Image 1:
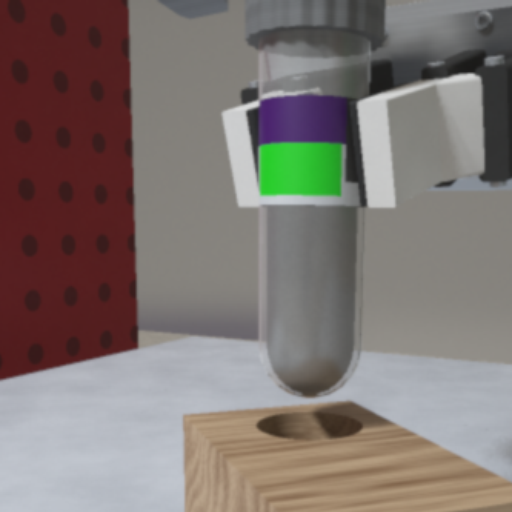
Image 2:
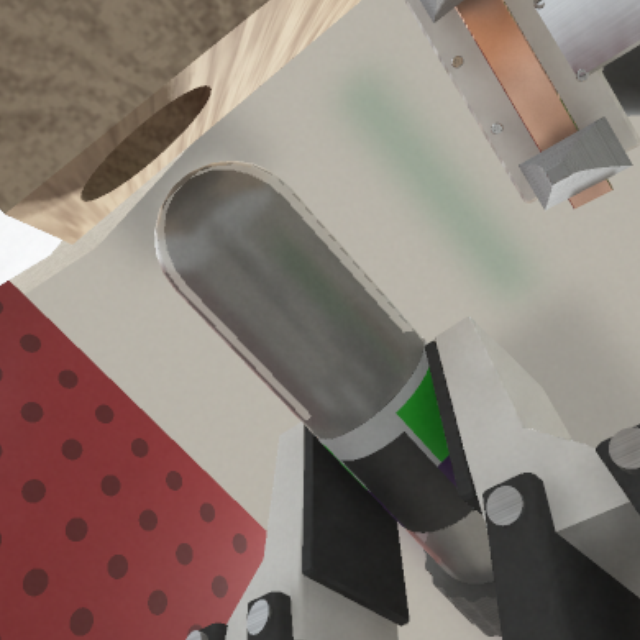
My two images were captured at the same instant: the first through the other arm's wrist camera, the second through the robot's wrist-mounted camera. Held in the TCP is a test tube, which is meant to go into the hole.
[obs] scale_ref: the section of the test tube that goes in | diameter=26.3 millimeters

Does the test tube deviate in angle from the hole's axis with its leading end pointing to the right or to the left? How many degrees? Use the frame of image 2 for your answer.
0 deg

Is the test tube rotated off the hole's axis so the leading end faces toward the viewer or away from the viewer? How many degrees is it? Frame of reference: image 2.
0 deg
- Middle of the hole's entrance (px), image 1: [309, 425]
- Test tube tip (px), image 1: [309, 395]
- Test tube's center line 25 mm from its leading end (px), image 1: [311, 299]
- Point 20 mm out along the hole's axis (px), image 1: [310, 349]
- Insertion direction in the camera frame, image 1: [-0.02, 0.98, 0.19]
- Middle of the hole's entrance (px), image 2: [148, 145]
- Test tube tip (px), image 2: [181, 181]
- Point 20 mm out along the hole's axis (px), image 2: [231, 235]
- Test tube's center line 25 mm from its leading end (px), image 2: [281, 290]
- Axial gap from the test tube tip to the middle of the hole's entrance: 0.0078 m
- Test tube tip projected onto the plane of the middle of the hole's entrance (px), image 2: [148, 145]
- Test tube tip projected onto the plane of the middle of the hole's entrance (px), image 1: [309, 425]

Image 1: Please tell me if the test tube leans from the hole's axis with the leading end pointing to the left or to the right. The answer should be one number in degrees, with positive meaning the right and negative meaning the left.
0
